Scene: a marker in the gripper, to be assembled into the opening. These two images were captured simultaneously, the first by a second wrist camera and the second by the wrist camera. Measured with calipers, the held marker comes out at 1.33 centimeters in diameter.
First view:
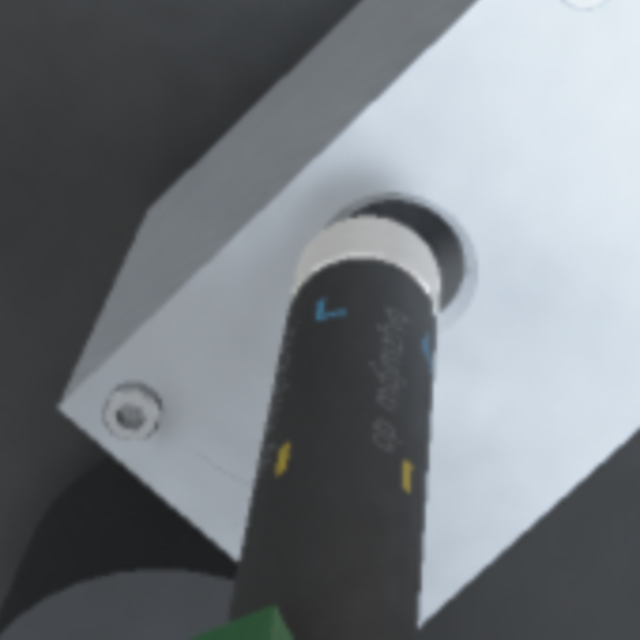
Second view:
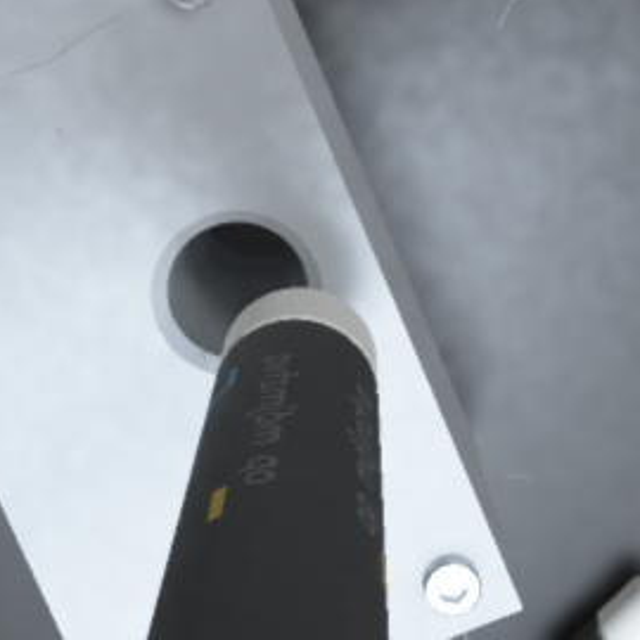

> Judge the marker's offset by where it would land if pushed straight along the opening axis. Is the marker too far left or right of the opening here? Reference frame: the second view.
right

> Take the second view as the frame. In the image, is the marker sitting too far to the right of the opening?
Yes

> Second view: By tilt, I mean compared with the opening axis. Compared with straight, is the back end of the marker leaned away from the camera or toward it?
Away from the camera

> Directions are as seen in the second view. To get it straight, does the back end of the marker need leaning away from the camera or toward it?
Toward the camera

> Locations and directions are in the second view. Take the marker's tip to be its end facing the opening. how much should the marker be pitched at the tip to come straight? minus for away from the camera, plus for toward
-2°

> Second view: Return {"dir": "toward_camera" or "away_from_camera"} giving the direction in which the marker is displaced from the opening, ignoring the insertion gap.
{"dir": "away_from_camera"}

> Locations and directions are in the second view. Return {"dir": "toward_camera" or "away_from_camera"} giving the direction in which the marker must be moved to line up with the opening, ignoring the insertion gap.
{"dir": "toward_camera"}
